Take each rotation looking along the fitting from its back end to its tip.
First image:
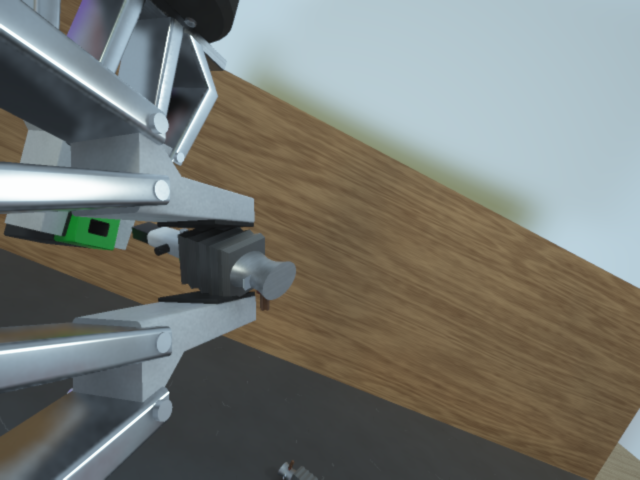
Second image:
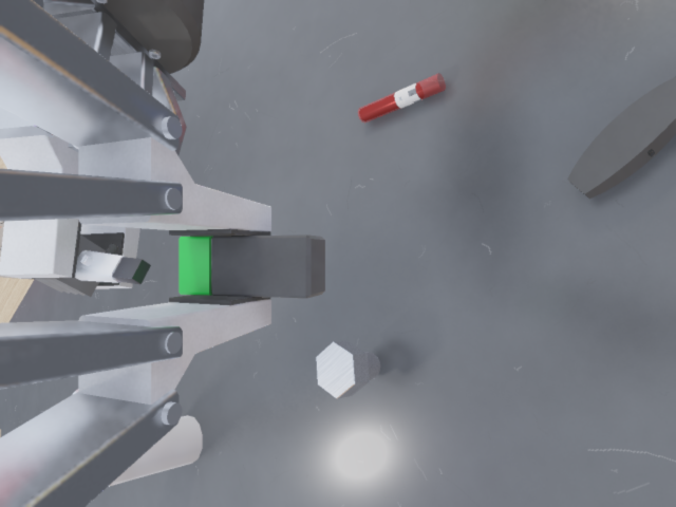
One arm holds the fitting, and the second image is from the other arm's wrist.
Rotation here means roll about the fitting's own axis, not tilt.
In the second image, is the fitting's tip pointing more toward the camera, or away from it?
Toward
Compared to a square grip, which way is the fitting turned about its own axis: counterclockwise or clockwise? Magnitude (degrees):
17.7° counterclockwise
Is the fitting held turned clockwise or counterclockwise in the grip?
Counterclockwise
